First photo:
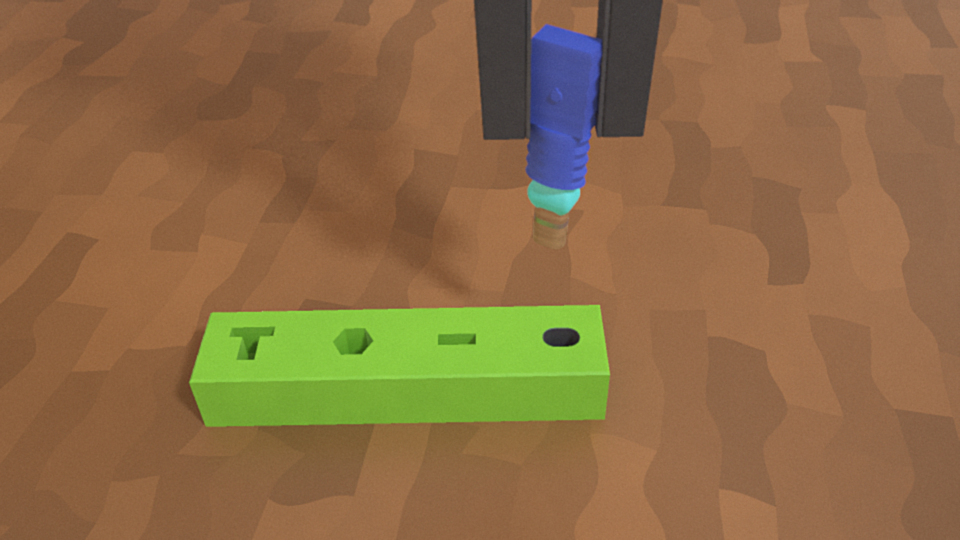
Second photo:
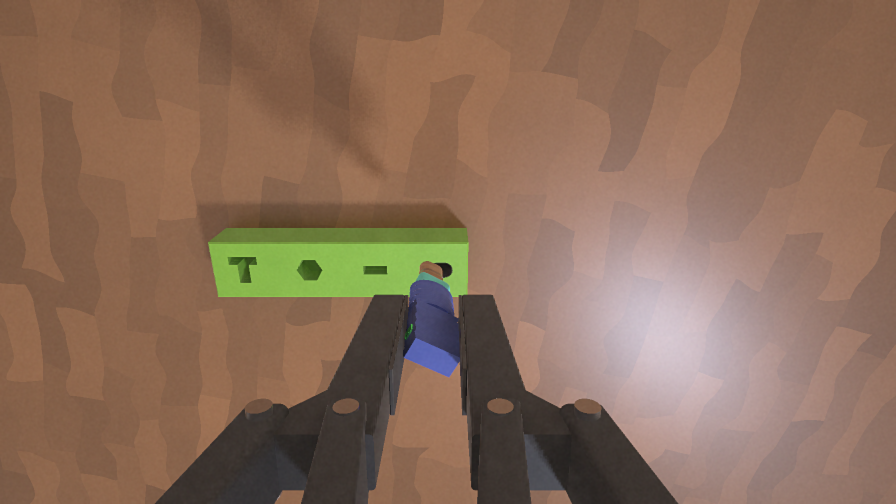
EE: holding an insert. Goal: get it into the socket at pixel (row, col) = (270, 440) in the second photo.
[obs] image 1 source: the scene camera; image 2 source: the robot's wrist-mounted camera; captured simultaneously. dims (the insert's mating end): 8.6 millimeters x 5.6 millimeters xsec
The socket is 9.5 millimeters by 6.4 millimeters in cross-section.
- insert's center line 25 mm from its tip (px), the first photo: (556, 158)
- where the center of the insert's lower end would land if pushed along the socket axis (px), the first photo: (546, 308)
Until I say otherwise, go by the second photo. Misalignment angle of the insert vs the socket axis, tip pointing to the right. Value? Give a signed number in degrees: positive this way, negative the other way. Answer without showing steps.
-2
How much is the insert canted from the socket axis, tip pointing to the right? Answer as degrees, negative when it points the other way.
-2
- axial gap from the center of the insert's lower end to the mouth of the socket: 24.0 mm
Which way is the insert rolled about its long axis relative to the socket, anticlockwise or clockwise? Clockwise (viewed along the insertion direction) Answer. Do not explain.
clockwise
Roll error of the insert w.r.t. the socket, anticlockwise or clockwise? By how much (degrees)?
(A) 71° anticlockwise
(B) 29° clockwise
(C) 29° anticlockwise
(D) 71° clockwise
B
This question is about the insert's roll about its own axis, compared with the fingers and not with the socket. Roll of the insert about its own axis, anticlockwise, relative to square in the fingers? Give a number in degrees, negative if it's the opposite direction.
-29
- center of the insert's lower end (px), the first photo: (549, 240)
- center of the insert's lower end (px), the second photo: (430, 269)
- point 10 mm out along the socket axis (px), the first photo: (562, 309)
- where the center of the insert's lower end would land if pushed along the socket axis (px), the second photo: (432, 245)
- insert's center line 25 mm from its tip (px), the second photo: (431, 302)
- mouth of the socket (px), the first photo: (561, 337)
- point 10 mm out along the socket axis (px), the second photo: (440, 280)
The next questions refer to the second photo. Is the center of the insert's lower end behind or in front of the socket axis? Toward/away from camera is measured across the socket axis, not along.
in front
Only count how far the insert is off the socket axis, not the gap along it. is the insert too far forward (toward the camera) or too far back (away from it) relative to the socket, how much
too far forward, 10.5 mm
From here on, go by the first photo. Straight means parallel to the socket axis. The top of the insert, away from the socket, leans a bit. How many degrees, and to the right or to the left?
2° to the right
